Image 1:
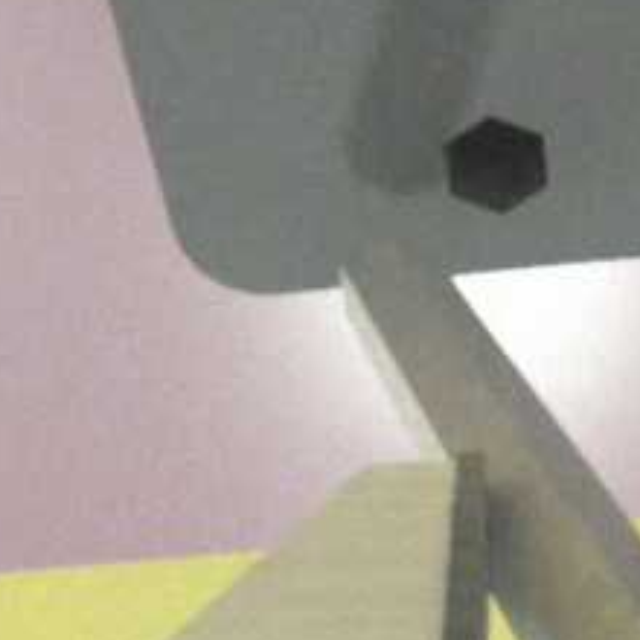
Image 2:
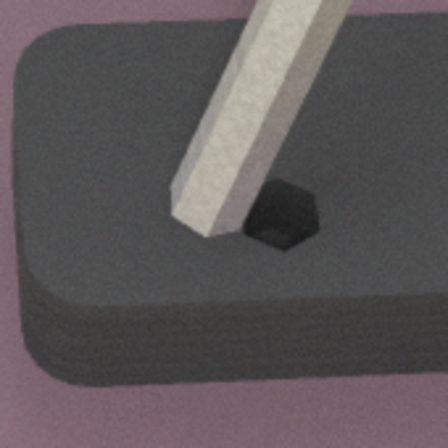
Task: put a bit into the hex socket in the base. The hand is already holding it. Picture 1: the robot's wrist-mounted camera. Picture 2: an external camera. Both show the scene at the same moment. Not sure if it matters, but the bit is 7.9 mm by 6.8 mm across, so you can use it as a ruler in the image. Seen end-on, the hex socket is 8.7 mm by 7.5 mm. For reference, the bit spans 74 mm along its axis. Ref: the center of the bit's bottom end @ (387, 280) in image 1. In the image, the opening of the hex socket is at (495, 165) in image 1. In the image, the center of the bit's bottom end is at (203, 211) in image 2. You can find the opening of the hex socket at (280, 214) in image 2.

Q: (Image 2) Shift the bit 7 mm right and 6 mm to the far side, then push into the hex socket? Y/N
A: No. Swing the bit's back end 14.1 degrees left and 15.6 degrees to the near side, pivoting on its tip. Roll it 5.1 degrees counterclockwise, as seen from its back end. Then make that move, and slide it straight in.
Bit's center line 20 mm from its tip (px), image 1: (453, 386)
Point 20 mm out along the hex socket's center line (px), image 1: (495, 322)
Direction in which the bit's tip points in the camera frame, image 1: [-0.25, -0.35, 0.90]
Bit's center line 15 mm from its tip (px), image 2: (255, 102)
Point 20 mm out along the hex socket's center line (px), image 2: (296, 102)
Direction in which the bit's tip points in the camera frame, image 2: [-0.32, 0.71, 0.62]
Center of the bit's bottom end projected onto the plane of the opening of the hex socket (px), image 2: (198, 253)
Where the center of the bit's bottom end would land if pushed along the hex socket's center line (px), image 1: (392, 223)
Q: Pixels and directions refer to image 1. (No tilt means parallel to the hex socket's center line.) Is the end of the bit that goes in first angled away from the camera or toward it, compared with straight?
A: away
